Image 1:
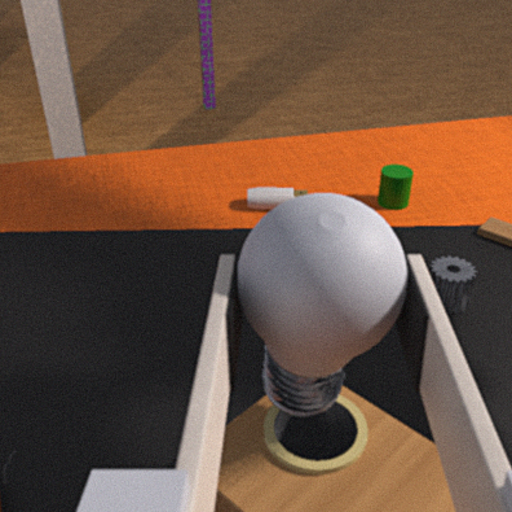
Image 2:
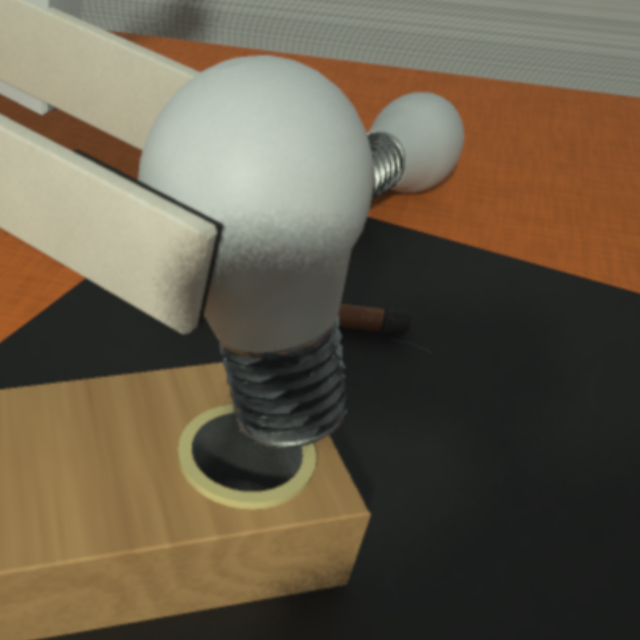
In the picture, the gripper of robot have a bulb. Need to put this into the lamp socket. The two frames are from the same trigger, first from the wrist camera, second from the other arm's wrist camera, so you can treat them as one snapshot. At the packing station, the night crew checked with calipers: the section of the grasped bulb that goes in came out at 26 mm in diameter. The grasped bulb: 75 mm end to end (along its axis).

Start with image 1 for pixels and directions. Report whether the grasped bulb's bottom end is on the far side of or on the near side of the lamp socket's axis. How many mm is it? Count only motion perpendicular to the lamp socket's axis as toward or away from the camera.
far side, 7.5 mm

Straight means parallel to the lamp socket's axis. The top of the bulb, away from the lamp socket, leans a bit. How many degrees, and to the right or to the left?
4° to the right

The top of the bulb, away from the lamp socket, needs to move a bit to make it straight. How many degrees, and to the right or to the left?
4° to the left

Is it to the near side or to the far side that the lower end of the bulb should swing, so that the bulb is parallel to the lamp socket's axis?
near side

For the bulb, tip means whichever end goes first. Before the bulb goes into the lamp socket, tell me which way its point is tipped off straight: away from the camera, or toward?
Away
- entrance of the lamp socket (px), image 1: (315, 426)
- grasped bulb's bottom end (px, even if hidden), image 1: (301, 382)
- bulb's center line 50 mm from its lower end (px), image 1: (319, 287)
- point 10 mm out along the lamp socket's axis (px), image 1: (317, 405)
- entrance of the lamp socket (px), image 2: (246, 449)
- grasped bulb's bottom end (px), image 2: (291, 415)
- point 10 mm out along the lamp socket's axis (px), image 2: (250, 420)
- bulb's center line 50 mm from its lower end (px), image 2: (256, 206)
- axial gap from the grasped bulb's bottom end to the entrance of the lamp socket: 12.2 mm
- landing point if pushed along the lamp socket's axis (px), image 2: (285, 452)
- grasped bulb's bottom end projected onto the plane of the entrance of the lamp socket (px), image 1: (300, 408)

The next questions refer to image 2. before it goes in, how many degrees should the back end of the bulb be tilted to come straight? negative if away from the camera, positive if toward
+4°
